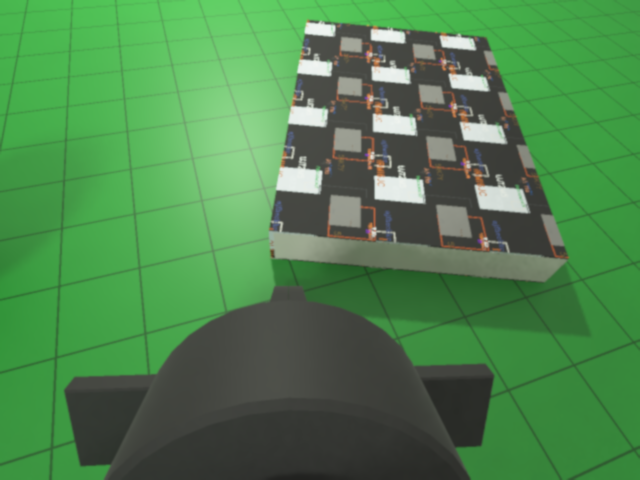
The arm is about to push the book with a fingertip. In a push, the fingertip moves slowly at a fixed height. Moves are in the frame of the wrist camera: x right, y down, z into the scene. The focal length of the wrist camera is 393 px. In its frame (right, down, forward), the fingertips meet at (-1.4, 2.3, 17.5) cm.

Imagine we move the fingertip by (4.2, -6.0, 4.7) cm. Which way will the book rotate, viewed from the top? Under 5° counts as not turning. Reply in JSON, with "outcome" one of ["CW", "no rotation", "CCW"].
{"outcome": "no rotation"}

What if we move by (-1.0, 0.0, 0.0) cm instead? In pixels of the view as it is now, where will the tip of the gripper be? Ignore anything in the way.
(266, 292)

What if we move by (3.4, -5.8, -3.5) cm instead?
(376, 142)
